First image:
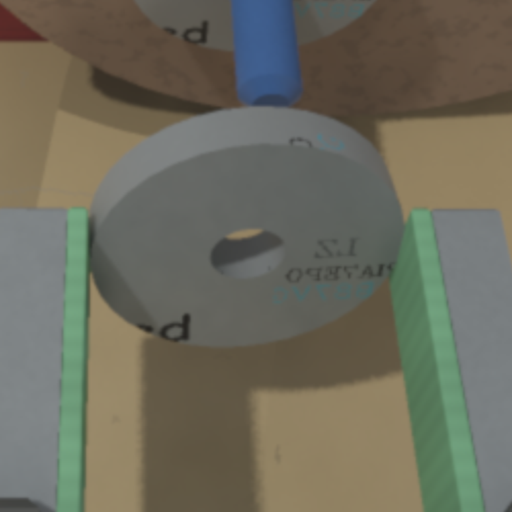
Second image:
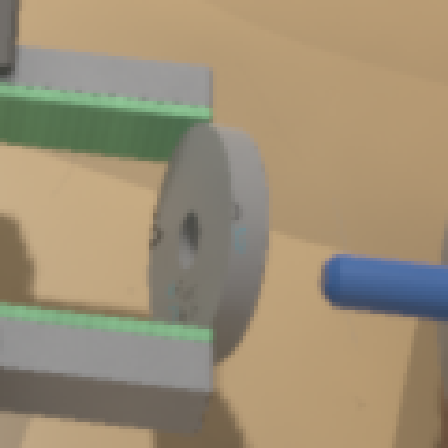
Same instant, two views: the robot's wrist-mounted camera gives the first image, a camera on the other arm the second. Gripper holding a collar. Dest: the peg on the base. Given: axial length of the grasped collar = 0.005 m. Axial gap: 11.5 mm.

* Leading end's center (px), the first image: (240, 214)
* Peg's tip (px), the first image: (271, 104)
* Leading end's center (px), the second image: (224, 245)
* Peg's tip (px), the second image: (323, 279)
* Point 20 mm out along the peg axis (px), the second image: (155, 259)
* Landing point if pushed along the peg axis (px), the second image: (319, 257)
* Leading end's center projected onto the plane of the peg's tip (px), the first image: (233, 110)
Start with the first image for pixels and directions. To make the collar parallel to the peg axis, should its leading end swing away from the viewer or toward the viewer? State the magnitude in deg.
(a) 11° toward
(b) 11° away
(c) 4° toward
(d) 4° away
a
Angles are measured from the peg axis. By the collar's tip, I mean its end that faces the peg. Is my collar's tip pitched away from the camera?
Yes.
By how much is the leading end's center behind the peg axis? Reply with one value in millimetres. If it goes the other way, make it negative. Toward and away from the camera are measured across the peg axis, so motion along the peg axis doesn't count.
0.7
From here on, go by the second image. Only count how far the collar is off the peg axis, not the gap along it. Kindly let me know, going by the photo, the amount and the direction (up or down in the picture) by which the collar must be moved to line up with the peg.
Down, 2.5 mm
